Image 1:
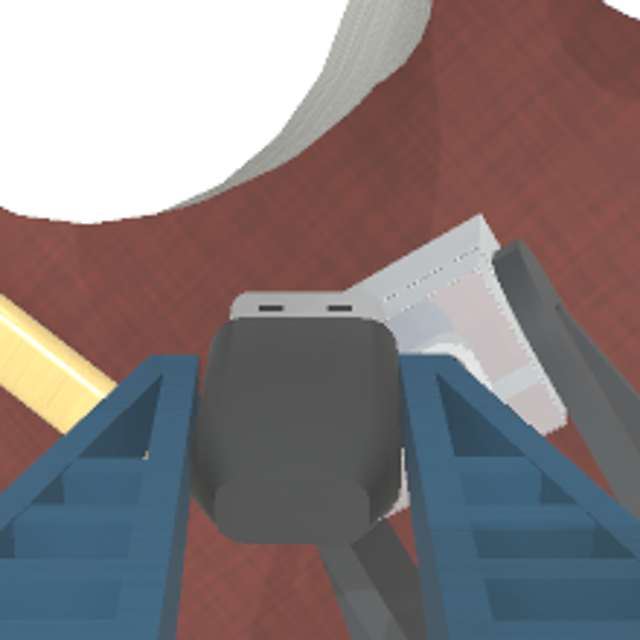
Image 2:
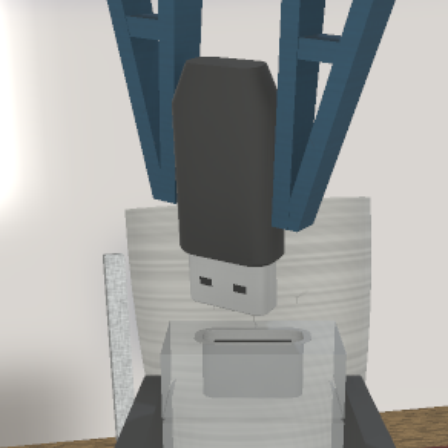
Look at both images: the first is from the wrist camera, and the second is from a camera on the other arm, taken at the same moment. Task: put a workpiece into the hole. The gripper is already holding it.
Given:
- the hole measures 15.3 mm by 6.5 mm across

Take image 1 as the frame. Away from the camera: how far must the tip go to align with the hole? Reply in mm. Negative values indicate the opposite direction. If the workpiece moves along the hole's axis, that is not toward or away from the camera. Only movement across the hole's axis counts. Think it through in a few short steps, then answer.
Image 1: tip at (306, 319), hole at (403, 411)
Image 2: tip at (233, 302), hole at (252, 336)
Let g be the gap along the axis, d the offset away from image 1's camera, and s the offset to the right in image 1
s ≈ -11.6 mm
In image 1 it looks -7.2 mm out along the axis: 0.29 g + 0.95 d + 0.11 s = -7.2
In image 2 it looks 5.6 mm out along the axis: 0.96 g - 0.2 d - 0.2 s = 5.6
Solving: g = 2.0 mm, d = -6.8 mm
Answer: 6.8
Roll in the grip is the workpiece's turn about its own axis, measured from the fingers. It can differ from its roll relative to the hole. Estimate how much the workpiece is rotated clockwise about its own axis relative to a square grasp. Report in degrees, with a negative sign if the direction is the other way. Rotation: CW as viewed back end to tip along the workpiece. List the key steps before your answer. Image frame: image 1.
Across its tip, its midline runs from (231, 319) to (382, 320)
Square in the fingers, that would run from (231, 319) to (382, 320)
So it's rolled about 0°
Answer: 0
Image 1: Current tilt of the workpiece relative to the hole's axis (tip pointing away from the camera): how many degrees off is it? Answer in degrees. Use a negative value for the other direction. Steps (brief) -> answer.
Tip at (306, 319)
30 mm back along its center line: (295, 462)
If it were straight, that would be at (269, 408)
The difference has a component of 46.7 px further from the camera
At about 11.49 px/mm, that's 46.7 / 11.49 = 4.1 mm
Its back end leans asin(4.1 / 30) = 8° that way, so its tip points nearer to the camera
Answer: -8
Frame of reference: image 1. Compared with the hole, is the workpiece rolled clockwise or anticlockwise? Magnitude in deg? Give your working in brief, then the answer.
Across its tip, its midline runs from (231, 319) to (382, 320)
Matched to the hole, that would run from (243, 355) to (371, 283)
So it's rolled about 32° clockwise
Answer: 32 deg clockwise
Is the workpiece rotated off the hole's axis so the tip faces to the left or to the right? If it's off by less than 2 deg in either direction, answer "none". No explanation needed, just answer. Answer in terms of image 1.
Left
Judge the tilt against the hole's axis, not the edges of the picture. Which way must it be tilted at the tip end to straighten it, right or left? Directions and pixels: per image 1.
right
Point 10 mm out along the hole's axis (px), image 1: (398, 442)
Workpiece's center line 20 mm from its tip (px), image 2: (229, 184)
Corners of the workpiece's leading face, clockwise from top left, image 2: (186, 299), (206, 287), (280, 304), (262, 318)
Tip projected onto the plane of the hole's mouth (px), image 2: (233, 313)
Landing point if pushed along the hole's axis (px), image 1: (308, 315)
